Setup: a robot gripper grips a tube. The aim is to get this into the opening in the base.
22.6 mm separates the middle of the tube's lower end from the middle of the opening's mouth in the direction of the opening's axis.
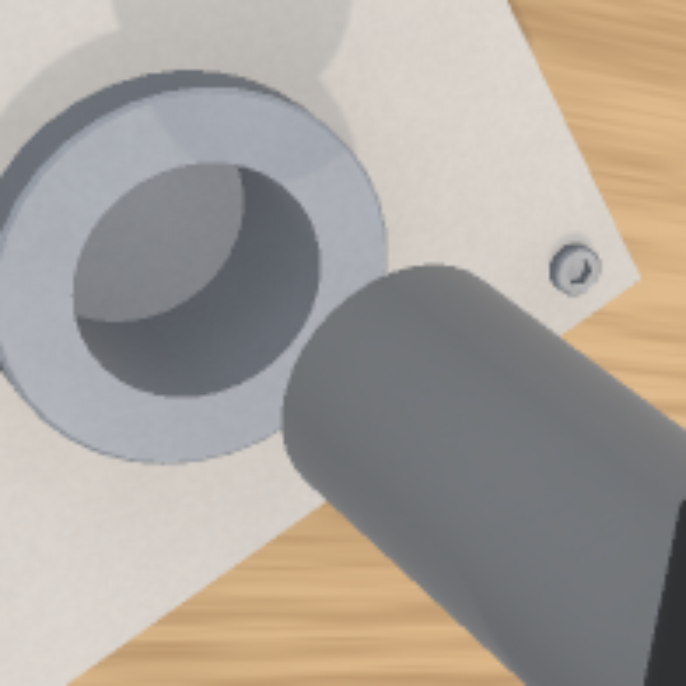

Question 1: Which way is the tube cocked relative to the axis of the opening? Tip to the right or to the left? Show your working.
Tip at (400, 383)
20 mm back along its center line: (561, 516)
If it were straight, that would be at (526, 495)
The difference has a component of 36.8 px to the right
At about 14.18 px/mm, that's 36.8 / 14.18 = 2.6 mm
Its tail end leans asin(2.6 / 20) = 7° that way, so its tip points to the left
Answer: left

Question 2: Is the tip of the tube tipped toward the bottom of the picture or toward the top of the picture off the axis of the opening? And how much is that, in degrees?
up, 8°

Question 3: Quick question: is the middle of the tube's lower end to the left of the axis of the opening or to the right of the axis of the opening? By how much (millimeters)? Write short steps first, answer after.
Tip at (400, 383), opening at (200, 281)
Gap along the axis ≈ 22.6 mm
Pushed straight in, it lands at (285, 281)
Its miss has a component of 84.7 px to the right
Scale that way ≈ 12.53 px/mm
Offset = 84.7 / 12.53 = 6.8 mm
Answer: right, 6.8 mm

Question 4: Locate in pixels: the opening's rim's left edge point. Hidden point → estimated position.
(74, 312)

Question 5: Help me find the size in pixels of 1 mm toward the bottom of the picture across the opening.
11.7

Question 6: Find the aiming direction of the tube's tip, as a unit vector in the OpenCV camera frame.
[-0.68, -0.41, 0.61]
